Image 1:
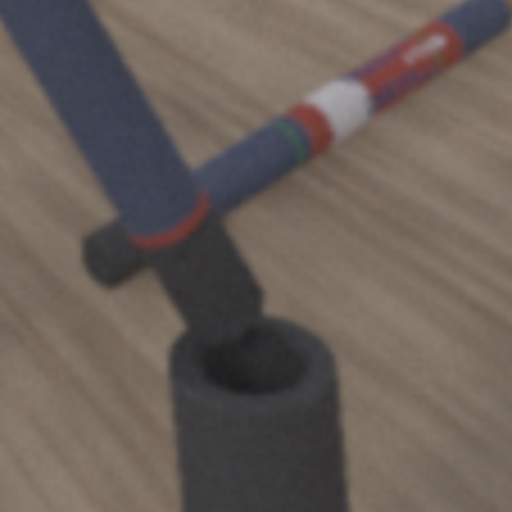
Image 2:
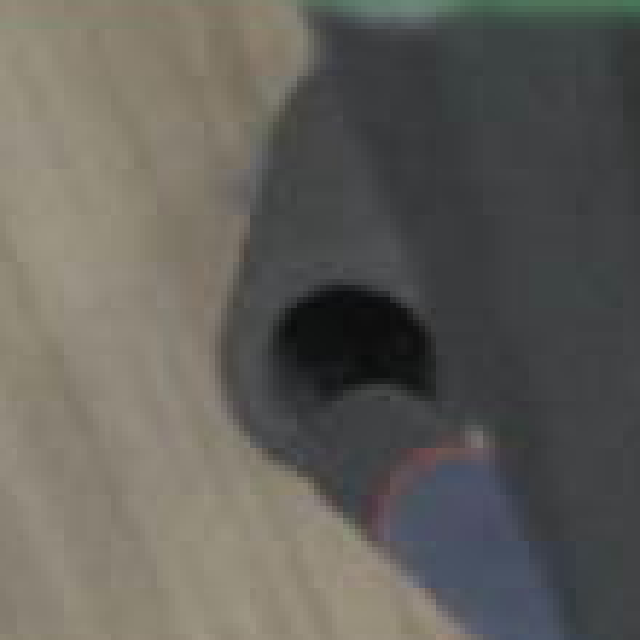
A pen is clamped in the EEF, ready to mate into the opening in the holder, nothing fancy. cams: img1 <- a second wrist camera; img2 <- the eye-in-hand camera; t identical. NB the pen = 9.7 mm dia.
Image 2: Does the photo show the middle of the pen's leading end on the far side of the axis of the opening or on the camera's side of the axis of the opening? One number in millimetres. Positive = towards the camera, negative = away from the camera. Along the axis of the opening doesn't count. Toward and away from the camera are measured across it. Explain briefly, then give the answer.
Image 2: leading end at (368, 448), opening at (352, 368)
Image 1: leading end at (230, 317), opening at (250, 358)
Let g be the gap along the axis, d the offset away from image 2's camera, and s the offset to the right in image 2
s ≈ 1.9 mm
In image 2 it looks 5.1 mm out along the axis: 0.36 g + 0.93 d - 0.01 s = 5.1
In image 1 it looks 4.1 mm out along the axis: 0.84 g + 0.55 d = 4.1
Solving: g = 1.7 mm, d = 4.8 mm
=> -4.8

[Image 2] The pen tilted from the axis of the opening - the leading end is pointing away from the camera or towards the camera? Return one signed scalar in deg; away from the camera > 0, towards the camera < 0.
+7

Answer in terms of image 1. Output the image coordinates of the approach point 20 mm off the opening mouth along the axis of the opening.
(234, 185)

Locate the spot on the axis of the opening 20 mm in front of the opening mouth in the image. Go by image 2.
(334, 480)

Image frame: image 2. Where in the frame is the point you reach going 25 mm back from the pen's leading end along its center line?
(512, 572)

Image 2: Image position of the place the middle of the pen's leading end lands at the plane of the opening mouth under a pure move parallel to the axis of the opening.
(370, 438)

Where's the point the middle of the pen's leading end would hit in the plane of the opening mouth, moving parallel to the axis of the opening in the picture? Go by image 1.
(231, 332)

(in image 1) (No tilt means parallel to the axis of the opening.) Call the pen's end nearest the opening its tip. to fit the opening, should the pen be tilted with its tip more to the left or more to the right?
left

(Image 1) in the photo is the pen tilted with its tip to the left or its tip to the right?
right

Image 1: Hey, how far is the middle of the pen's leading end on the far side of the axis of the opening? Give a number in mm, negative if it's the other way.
+4.8

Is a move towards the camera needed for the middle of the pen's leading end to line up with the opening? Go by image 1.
yes
